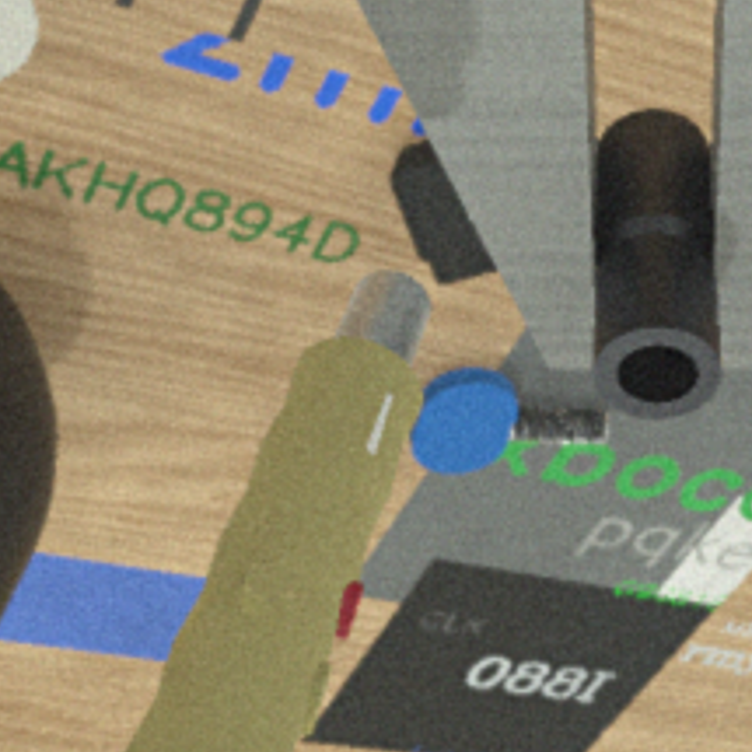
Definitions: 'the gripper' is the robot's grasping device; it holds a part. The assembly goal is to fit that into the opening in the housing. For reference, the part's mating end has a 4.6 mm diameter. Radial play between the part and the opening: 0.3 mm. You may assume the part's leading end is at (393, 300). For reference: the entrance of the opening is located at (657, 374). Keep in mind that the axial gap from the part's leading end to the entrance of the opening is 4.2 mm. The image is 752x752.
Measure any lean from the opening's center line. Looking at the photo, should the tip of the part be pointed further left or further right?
It should be pointed further left.
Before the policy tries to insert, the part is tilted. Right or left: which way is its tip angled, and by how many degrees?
Right, 9 degrees
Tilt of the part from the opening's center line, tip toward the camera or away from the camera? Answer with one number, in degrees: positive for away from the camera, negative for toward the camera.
4
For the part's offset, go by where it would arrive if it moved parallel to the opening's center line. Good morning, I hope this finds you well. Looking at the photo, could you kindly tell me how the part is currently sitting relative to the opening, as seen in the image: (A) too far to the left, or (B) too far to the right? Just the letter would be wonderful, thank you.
A
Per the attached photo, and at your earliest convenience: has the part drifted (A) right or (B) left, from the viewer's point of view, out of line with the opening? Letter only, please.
B
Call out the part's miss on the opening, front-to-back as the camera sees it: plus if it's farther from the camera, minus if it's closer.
-9.2 mm
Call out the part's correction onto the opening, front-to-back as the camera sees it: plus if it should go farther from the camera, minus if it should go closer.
+9.2 mm
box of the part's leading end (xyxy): [354, 268, 432, 331]
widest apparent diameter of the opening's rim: 82 px
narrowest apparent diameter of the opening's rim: 58 px
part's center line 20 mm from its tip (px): (296, 544)
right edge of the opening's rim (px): (698, 376)
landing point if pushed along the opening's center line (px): (399, 252)
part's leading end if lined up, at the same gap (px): (658, 422)
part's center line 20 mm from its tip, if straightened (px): (361, 570)
